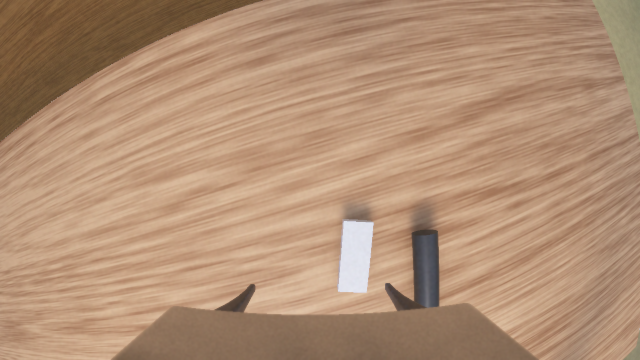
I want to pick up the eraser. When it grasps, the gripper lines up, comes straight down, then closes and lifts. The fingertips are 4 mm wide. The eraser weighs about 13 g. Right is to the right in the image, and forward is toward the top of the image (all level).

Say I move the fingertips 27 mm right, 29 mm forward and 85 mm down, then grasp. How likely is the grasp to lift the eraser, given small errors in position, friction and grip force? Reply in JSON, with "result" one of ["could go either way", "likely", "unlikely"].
{"result": "unlikely"}

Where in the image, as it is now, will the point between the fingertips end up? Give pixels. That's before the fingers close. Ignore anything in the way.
[353, 213]

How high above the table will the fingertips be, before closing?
5 mm

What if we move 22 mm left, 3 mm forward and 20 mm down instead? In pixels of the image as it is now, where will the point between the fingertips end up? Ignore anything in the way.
[282, 269]

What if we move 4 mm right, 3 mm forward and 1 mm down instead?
[328, 282]

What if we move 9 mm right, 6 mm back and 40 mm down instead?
[333, 275]

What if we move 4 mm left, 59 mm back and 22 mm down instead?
[313, 358]
